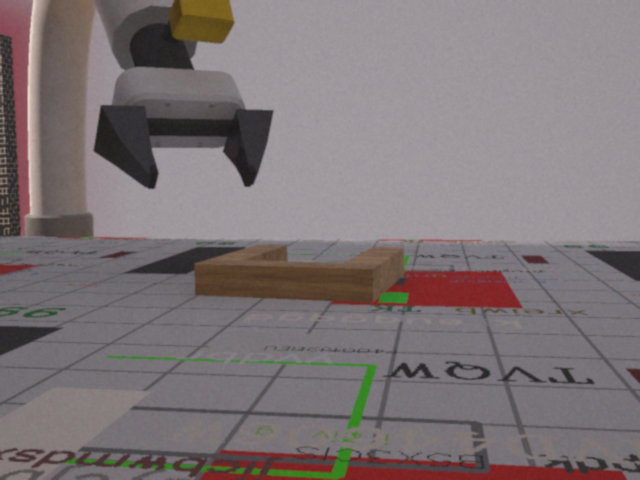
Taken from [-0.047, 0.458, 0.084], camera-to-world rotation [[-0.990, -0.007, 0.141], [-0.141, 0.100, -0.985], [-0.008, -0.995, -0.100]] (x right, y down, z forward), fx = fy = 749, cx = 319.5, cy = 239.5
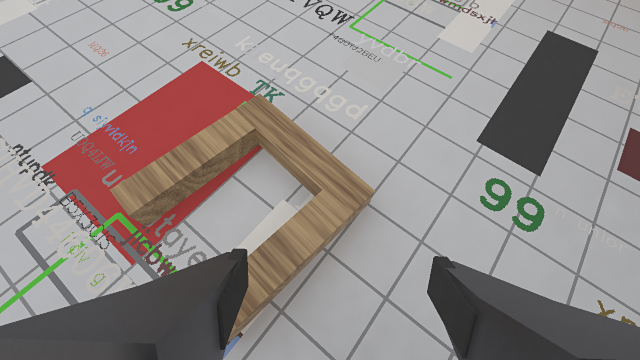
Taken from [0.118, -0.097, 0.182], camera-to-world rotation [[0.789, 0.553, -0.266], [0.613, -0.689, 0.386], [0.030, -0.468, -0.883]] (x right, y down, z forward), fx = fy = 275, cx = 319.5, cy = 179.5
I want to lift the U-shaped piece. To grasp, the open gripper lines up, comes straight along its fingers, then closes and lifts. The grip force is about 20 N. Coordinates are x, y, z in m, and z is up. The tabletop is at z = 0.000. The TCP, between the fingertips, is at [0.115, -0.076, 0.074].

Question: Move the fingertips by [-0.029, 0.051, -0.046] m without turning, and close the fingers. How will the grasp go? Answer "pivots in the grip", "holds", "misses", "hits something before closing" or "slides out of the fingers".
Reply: misses

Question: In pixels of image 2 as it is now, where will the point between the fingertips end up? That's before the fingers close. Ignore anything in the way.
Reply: [341, 187]
